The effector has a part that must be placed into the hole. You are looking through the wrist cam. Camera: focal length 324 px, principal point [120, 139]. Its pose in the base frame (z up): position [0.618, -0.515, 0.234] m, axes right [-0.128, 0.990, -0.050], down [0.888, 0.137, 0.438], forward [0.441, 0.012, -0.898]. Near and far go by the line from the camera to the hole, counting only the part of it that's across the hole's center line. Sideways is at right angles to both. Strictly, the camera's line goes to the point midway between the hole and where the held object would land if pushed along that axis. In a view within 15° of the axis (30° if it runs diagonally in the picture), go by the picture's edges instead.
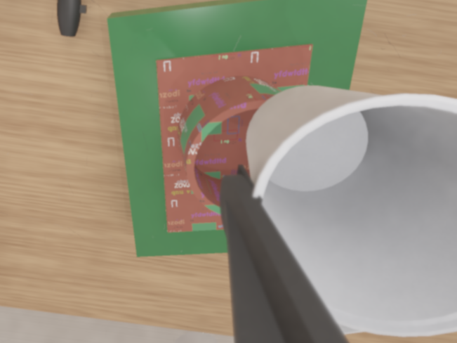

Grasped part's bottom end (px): [304, 140]
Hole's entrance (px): [255, 165]
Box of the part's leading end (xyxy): [246, 85, 369, 192]
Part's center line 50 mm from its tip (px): [339, 174]
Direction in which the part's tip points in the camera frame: [0.30, -0.22, 0.93]
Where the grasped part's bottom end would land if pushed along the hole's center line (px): [296, 132]
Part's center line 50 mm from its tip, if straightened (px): [374, 207]
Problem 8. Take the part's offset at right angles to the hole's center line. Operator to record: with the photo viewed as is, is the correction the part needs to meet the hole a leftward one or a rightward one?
Leftward
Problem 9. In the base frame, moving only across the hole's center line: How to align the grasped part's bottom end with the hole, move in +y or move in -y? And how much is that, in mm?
-y, 13.8 mm
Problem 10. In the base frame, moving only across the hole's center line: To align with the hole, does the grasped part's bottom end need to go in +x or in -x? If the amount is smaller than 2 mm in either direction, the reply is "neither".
+x
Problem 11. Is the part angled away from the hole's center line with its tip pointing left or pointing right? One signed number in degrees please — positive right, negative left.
2
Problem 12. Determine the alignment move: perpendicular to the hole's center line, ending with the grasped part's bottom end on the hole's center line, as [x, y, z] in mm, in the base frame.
[21.0, -13.8, 0.0]
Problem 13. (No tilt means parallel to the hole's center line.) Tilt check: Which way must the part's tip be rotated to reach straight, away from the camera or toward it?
The tip must be rotated 19° toward the camera.
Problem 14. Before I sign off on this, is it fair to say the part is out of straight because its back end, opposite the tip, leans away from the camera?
No
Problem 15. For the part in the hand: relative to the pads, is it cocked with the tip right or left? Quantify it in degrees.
Right, 14 deg
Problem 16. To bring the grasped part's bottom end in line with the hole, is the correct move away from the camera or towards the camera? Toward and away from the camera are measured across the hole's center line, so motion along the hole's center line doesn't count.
Away
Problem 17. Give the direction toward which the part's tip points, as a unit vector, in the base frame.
[0.18, 0.28, -0.94]
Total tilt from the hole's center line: 19 deg
